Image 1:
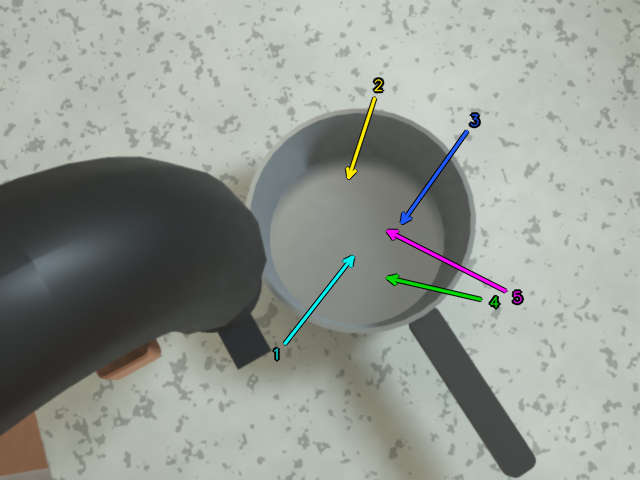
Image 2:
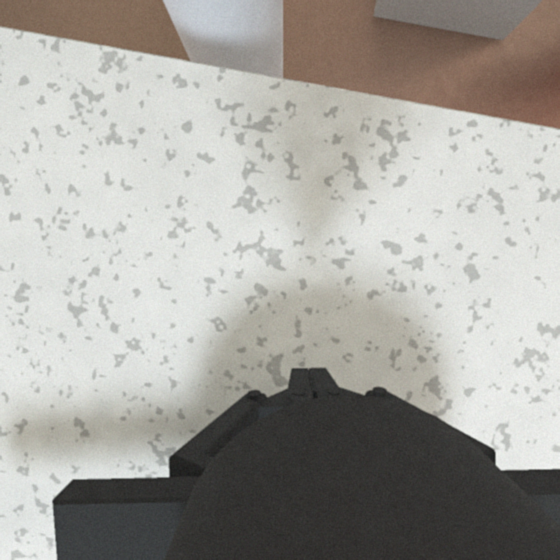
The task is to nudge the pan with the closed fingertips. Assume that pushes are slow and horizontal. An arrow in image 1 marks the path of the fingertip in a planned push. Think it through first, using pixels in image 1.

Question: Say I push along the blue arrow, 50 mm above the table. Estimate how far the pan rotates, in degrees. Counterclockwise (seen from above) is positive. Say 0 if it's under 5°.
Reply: Center of mass: (362, 238)
Path: (466, 131) to (402, 222)
Looking along the push, its line passes 18 mm left of the center of mass.
Pushing on the left turns it clockwise.
Answer: -10
